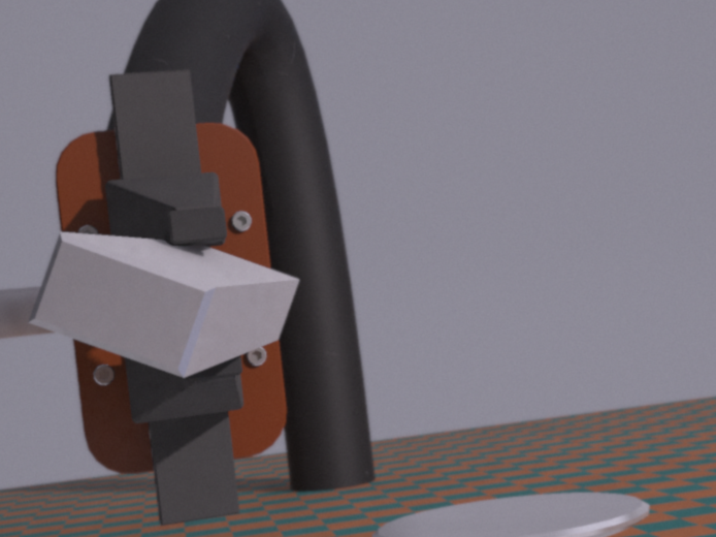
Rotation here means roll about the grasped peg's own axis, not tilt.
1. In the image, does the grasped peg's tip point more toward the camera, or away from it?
toward
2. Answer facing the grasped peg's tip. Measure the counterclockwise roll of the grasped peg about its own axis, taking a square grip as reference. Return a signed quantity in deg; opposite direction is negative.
-26
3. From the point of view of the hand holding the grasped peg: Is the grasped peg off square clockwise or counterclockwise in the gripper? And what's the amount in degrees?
26° counterclockwise
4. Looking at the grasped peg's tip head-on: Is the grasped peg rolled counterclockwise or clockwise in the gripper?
clockwise
